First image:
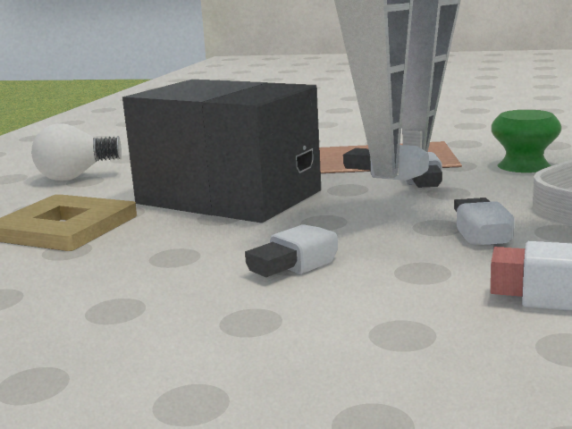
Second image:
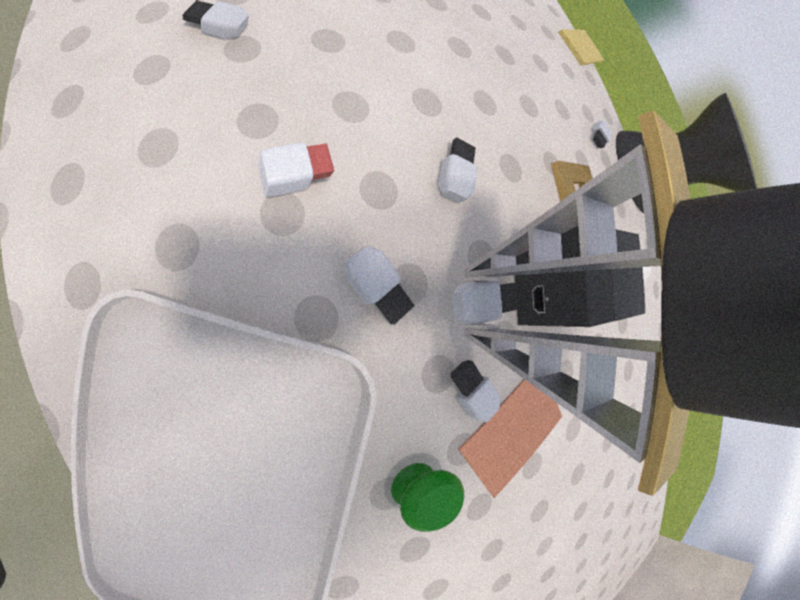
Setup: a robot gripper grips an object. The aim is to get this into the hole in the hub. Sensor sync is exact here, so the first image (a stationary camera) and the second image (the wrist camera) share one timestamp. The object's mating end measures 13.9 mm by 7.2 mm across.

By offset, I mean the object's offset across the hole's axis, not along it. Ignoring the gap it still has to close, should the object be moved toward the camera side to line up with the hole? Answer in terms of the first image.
No
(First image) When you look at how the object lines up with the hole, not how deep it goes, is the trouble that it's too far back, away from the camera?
No
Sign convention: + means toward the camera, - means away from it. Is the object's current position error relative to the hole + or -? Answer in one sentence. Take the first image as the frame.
The error is +.
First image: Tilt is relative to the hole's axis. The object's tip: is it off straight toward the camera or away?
Toward, by 4°.
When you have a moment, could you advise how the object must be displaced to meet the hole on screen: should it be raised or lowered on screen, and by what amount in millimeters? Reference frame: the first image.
Lowered, 3.3 mm
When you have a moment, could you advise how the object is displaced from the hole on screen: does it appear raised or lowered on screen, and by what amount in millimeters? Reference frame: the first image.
Raised, 3.3 mm
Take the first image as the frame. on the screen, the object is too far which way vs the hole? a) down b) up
b
